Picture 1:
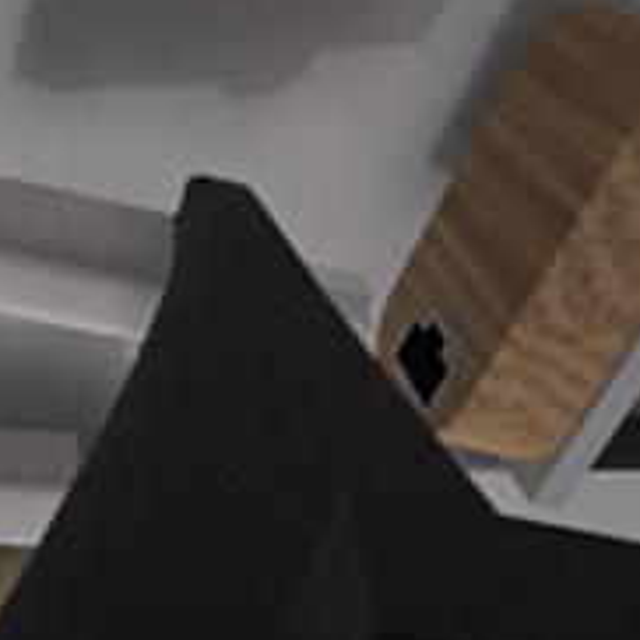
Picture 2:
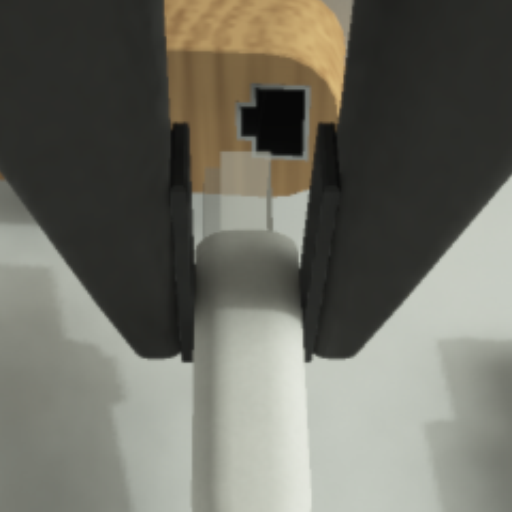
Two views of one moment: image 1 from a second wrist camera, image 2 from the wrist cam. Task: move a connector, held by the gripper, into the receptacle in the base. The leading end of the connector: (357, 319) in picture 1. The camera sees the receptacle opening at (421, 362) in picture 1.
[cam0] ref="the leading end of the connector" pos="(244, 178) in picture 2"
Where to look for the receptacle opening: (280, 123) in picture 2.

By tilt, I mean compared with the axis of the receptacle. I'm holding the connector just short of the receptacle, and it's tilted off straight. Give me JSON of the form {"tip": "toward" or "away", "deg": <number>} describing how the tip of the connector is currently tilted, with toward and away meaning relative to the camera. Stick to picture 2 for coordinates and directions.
{"tip": "toward", "deg": 8}
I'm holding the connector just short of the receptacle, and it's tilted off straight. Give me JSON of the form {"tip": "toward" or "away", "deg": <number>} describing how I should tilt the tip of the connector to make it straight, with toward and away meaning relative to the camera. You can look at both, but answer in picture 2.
{"tip": "away", "deg": 8}
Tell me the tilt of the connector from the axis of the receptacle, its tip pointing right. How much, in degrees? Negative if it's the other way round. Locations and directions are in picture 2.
-8
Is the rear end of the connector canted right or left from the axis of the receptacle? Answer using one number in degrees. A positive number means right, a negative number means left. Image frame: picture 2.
8
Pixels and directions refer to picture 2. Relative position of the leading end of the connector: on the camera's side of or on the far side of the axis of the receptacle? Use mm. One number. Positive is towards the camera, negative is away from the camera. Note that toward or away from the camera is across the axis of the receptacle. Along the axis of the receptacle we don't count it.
-0.7
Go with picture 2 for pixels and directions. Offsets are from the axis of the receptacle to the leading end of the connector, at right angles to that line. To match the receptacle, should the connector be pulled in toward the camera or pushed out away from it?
Pulled in
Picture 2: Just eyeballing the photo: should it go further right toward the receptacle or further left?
It should go further right.
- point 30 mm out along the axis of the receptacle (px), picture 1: (225, 314)
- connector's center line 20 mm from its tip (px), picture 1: (213, 288)
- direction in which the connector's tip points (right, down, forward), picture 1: [0.97, 0.23, 0.11]
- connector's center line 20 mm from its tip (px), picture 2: (246, 299)
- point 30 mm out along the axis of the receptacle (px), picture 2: (259, 272)
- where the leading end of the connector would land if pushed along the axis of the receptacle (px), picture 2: (253, 122)
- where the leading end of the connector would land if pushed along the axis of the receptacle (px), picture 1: (433, 339)
